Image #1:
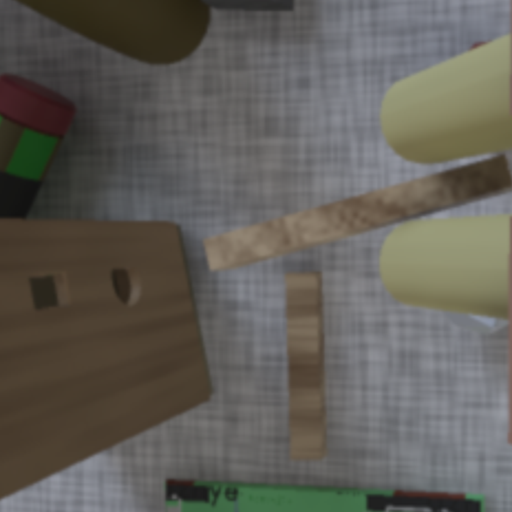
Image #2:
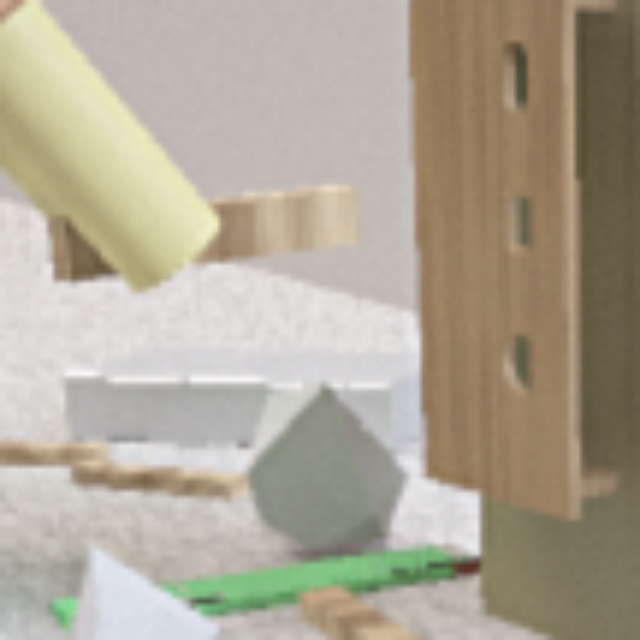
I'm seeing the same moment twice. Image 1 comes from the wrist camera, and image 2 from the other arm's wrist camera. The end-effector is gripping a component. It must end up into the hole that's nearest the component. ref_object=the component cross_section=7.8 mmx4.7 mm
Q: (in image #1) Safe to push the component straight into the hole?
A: Not yet. Tilt the component's back end 3.6° down in the image and 2.3° closer to the camera, pivoting on its tip. Shift the component 3.2 mm farther from the camera. Then push it straight in.
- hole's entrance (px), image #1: (50, 290)
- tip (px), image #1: (217, 254)
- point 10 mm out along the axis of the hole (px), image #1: (106, 278)
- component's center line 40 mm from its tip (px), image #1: (473, 183)
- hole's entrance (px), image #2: (518, 223)
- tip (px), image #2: (349, 214)
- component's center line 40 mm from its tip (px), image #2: (98, 245)
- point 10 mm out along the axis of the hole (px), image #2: (465, 227)
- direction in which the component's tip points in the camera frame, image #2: [0.73, -0.23, 0.65]
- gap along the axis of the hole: 30.6 mm
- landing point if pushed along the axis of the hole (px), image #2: (517, 202)
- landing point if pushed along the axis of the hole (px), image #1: (37, 293)
